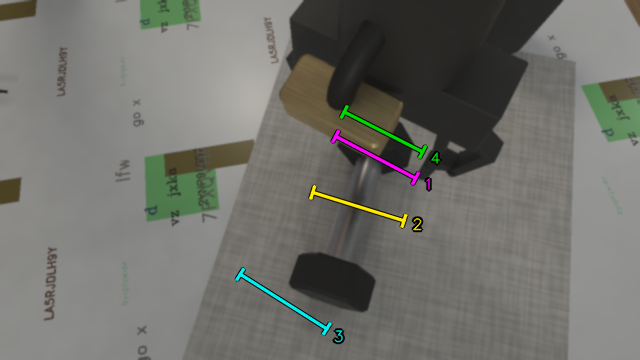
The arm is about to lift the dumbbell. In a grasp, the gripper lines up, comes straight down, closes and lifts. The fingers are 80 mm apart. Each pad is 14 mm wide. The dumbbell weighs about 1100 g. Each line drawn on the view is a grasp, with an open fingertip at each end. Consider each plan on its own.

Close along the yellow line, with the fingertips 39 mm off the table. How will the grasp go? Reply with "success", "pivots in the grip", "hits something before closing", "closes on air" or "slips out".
slips out

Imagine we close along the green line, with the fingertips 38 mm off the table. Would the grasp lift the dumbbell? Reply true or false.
false
